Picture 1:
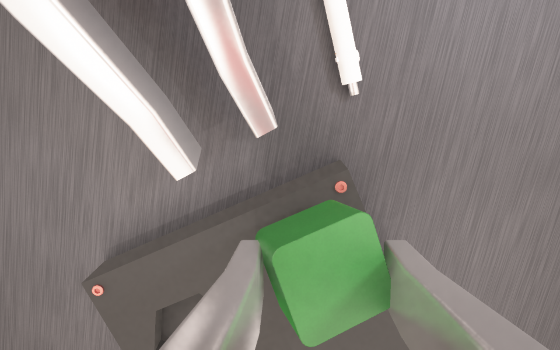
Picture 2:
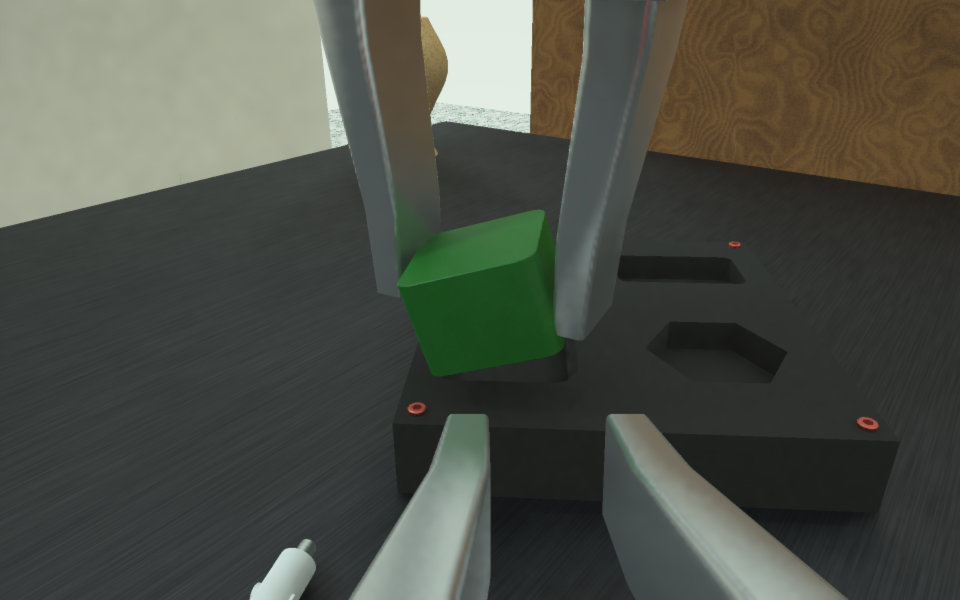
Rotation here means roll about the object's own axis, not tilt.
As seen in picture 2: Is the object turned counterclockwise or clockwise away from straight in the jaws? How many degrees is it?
Counterclockwise, 20°

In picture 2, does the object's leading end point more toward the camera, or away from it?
Away
